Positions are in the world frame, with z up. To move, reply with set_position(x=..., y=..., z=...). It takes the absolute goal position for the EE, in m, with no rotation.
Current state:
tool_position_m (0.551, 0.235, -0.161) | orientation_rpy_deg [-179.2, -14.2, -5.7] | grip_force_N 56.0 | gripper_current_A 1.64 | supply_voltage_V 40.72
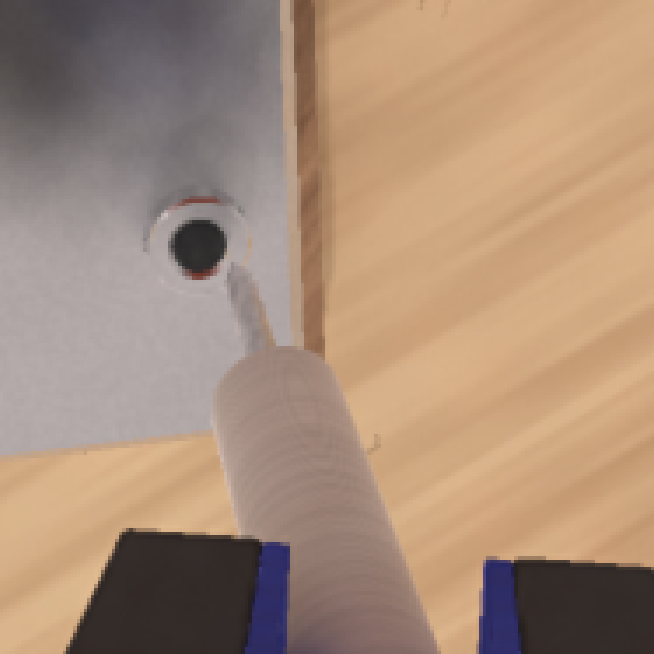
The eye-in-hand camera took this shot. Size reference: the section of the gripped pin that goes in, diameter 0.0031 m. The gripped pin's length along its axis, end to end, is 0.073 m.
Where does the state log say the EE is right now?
(0.551, 0.235, -0.161)
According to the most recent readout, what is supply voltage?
40.72 V
